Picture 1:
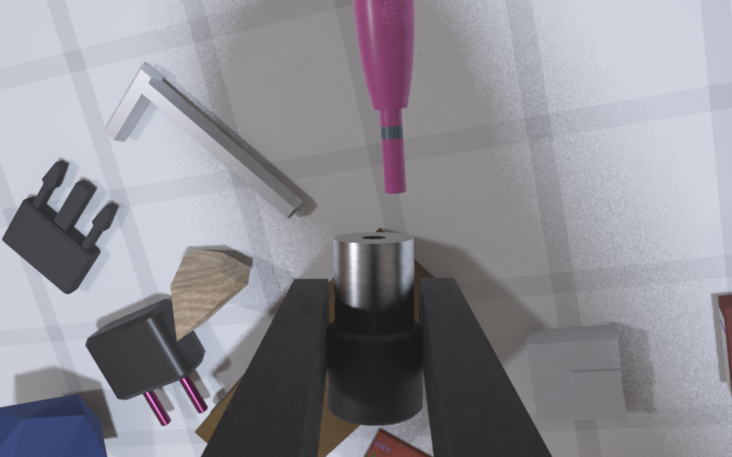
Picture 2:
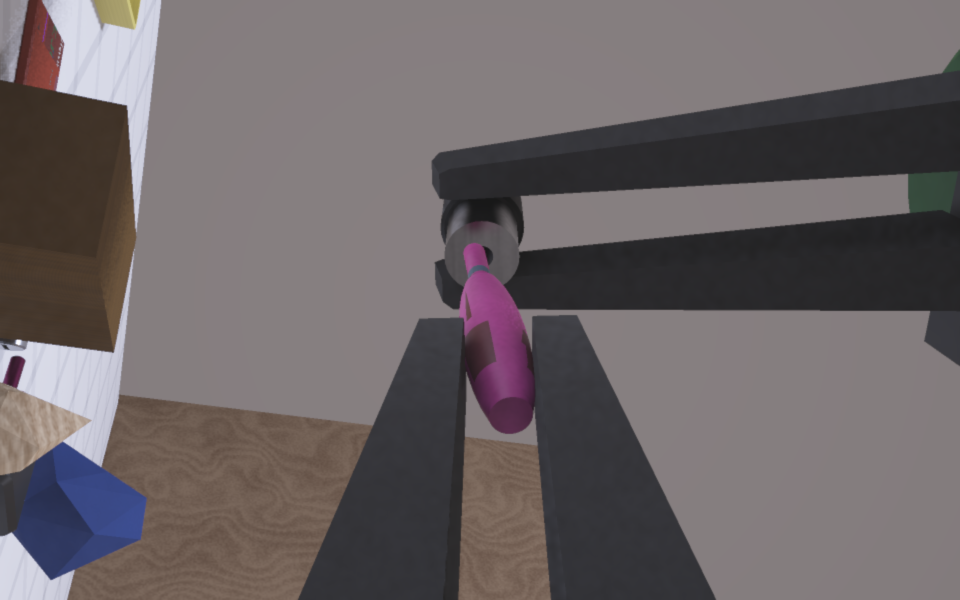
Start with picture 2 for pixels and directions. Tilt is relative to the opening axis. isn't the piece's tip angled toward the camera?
yes

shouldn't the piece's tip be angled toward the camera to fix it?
no

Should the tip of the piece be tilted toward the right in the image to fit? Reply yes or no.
yes

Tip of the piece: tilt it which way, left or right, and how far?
6.2° to the right

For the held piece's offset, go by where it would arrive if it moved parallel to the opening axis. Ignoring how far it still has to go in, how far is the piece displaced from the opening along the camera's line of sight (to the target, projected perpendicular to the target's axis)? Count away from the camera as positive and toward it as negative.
-4 mm

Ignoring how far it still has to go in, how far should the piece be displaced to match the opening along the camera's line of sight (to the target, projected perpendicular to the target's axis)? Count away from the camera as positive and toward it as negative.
+4 mm

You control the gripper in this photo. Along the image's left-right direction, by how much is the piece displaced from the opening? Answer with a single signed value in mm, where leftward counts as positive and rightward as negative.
+1 mm

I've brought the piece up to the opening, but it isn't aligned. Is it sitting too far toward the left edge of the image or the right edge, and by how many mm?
The left edge, 1 mm
